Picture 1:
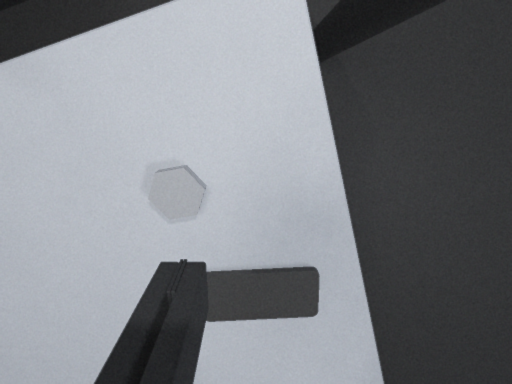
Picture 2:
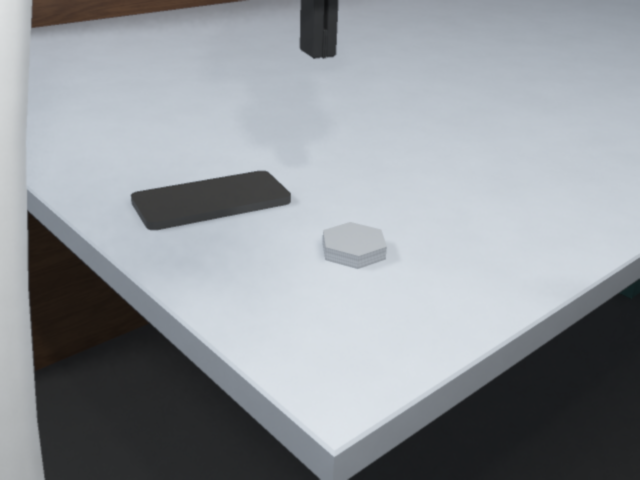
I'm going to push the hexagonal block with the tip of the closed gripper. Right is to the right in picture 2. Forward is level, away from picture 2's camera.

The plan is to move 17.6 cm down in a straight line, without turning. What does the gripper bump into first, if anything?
The table
